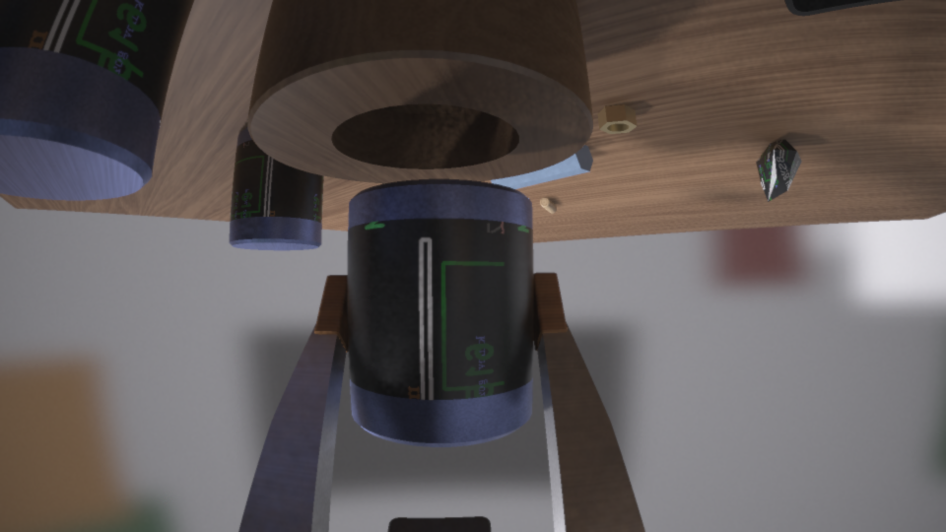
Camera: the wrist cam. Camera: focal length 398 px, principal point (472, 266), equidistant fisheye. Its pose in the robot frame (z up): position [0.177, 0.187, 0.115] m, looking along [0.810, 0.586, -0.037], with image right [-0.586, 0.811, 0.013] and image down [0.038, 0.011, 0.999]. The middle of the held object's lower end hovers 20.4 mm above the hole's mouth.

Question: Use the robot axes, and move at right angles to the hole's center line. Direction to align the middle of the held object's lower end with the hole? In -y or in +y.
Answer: -y
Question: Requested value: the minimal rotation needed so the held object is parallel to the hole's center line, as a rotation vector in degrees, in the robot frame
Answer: [-1, 0, 0]
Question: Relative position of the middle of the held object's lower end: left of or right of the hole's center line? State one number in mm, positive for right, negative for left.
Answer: 5.3
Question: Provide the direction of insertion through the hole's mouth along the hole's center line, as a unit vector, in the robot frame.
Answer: [0.00, 0.00, -1.00]
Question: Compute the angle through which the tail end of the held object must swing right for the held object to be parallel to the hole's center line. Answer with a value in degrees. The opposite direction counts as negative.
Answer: 1
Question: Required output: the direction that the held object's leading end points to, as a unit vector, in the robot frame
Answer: [0.00, 0.01, -1.00]
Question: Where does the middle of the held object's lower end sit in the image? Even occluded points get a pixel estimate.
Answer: (440, 200)
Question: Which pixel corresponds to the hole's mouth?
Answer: (425, 143)
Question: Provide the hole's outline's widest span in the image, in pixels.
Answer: 187 px
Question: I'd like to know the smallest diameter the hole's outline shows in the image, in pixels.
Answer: 65 px
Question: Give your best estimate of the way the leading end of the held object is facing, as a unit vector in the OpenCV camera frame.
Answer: [0.00, -1.00, 0.04]
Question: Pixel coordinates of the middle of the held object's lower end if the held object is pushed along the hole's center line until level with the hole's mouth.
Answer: (440, 143)
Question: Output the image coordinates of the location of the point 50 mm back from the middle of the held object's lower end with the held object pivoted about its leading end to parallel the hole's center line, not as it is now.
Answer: (442, 349)
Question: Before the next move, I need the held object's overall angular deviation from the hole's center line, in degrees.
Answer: 1°
